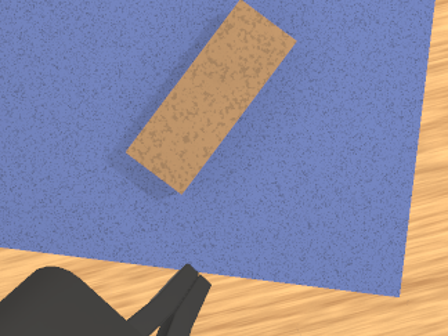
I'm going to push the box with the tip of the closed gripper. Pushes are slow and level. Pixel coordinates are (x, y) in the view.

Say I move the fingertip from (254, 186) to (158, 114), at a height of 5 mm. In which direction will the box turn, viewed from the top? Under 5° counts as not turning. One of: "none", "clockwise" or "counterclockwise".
clockwise
